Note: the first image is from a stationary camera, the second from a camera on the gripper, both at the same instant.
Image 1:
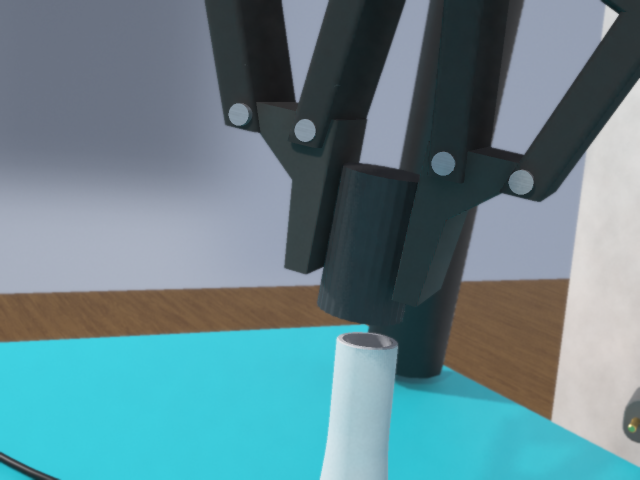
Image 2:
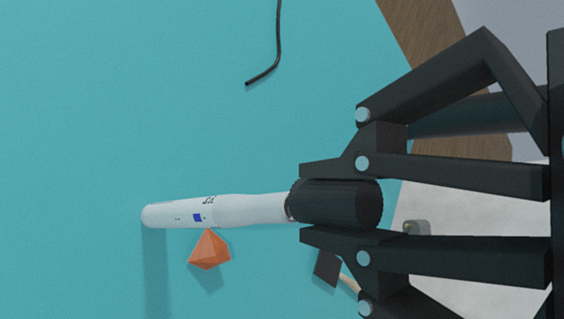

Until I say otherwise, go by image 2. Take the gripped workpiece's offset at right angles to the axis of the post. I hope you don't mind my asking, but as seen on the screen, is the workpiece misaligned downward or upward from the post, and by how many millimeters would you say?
Upward, 3 mm

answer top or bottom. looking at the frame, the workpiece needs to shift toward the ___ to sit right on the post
bottom

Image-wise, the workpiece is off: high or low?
High

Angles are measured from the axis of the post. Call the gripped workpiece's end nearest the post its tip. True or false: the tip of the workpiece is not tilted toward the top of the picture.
False

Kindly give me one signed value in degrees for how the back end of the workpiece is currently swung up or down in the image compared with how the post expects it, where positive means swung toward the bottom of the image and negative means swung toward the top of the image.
+6.0°

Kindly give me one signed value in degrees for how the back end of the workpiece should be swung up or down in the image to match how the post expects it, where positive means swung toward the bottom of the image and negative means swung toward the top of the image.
-6.0°
